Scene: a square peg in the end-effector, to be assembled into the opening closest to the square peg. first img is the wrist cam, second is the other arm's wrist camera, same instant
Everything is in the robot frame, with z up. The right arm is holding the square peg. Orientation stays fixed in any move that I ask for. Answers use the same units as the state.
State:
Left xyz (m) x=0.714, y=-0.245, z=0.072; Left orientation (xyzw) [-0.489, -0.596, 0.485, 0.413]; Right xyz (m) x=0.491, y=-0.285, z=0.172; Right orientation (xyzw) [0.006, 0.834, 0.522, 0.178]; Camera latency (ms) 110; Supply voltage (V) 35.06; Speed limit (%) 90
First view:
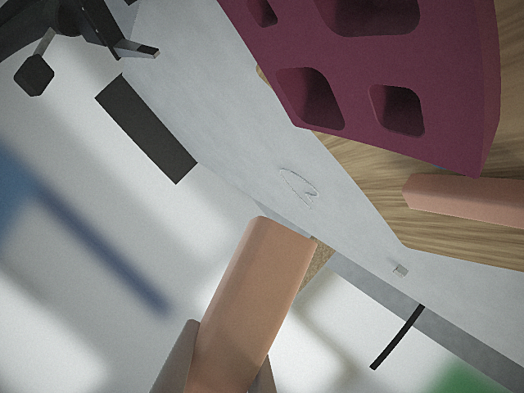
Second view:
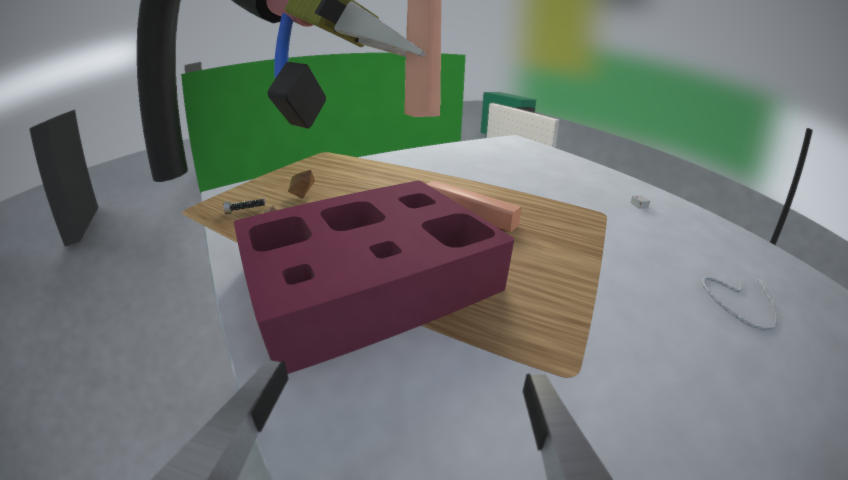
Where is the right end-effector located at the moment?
x=0.491, y=-0.285, z=0.172
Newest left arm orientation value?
[-0.489, -0.596, 0.485, 0.413]
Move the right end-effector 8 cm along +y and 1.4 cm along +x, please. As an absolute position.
x=0.505, y=-0.205, z=0.172
